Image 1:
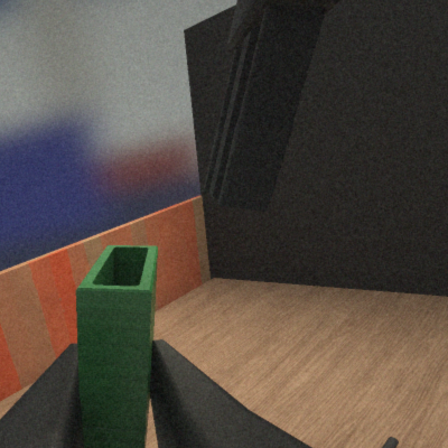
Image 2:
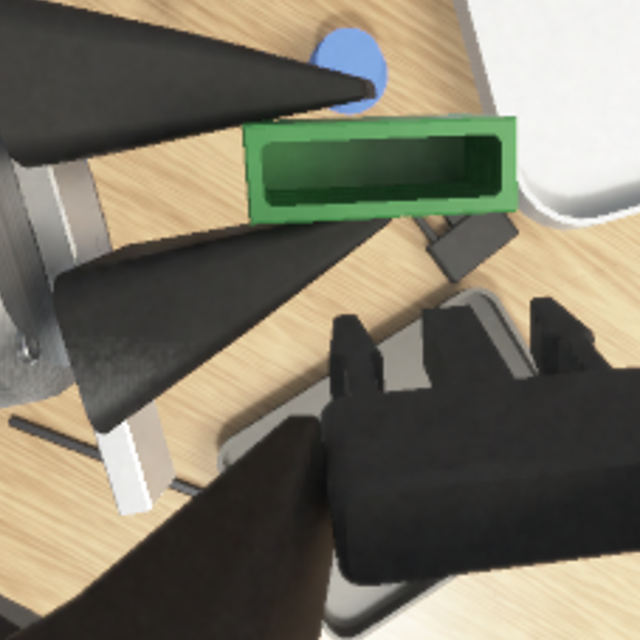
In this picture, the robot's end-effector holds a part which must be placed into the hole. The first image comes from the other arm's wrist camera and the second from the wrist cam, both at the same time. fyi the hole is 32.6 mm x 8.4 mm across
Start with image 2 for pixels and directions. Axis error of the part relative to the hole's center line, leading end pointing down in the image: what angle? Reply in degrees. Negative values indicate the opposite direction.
-8

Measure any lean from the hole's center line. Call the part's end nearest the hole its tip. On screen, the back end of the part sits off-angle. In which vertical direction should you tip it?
Up

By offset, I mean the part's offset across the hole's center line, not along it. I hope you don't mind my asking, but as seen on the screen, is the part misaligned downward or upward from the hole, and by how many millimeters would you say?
Downward, 20 mm

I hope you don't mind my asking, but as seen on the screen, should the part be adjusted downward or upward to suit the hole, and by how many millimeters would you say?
Upward, 20 mm

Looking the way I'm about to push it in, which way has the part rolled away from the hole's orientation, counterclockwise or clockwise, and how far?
Counterclockwise, 2°.

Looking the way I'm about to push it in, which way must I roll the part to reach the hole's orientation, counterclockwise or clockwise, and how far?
Clockwise, 2°.
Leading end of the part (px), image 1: [229, 199]
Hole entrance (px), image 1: [124, 263]
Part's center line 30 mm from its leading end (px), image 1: [276, 14]
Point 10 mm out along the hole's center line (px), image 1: [125, 213]
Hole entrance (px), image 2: [384, 170]
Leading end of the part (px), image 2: [445, 334]
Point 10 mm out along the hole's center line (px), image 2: [394, 175]
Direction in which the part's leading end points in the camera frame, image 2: [-0.17, -0.39, 0.90]
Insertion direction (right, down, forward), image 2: [-0.17, -0.27, 0.95]
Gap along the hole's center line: 12 mm
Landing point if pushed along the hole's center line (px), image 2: [430, 316]
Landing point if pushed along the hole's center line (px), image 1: [223, 258]

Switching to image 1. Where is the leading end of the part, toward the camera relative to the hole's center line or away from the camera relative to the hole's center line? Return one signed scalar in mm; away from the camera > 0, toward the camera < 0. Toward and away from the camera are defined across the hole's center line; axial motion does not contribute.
6

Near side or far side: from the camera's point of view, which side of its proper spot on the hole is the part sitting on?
Far side
